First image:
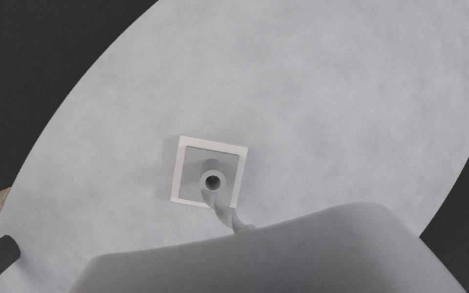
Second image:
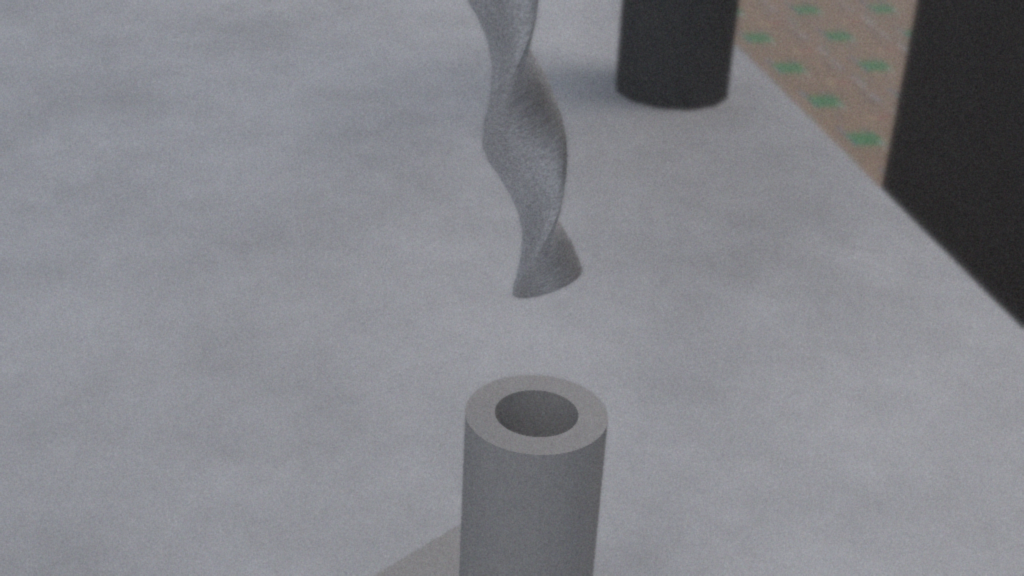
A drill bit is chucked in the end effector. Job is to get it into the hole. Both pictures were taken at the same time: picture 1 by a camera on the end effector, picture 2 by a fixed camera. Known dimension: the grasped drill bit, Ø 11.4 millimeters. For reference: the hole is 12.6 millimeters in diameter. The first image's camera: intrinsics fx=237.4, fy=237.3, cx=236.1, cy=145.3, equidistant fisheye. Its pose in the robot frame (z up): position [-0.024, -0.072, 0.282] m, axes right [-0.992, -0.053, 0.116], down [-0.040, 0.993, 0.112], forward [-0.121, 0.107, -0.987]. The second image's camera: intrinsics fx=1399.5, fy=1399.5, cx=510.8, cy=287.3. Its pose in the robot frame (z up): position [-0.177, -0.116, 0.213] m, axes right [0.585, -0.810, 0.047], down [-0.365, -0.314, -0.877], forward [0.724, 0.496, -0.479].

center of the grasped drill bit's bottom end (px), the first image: x=207, y=193
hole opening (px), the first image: x=212, y=182
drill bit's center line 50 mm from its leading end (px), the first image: x=234, y=221
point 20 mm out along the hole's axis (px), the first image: x=213, y=190
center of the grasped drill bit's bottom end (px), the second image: x=547, y=281
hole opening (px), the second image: x=536, y=413
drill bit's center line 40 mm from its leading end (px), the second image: x=508, y=49
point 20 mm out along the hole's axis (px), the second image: x=544, y=296
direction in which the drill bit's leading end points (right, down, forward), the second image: [0.14, 0.73, 0.66]
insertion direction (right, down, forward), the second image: [-0.05, 0.88, 0.48]
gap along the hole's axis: 20 mm
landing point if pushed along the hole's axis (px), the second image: x=539, y=395
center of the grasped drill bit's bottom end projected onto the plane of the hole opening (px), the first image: x=207, y=185
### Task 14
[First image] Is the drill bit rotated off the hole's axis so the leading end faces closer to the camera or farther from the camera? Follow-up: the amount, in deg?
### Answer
closer, 1.9°
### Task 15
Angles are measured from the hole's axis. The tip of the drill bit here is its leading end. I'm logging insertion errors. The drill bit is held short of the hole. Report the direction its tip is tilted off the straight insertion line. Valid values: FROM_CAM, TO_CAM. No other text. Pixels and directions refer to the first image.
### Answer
TO_CAM
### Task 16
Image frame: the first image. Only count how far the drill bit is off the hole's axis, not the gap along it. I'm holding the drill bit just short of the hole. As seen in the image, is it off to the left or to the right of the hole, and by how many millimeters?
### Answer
To the left, 4 mm
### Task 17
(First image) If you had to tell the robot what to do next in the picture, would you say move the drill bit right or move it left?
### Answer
I'd say move it right.
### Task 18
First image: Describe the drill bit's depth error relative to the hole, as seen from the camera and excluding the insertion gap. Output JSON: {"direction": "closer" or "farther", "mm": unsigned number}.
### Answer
{"direction": "farther", "mm": 2}
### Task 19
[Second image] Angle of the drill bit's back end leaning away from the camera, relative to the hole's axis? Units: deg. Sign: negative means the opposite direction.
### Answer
-14.1
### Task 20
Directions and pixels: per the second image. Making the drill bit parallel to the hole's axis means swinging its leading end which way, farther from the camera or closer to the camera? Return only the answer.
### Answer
closer
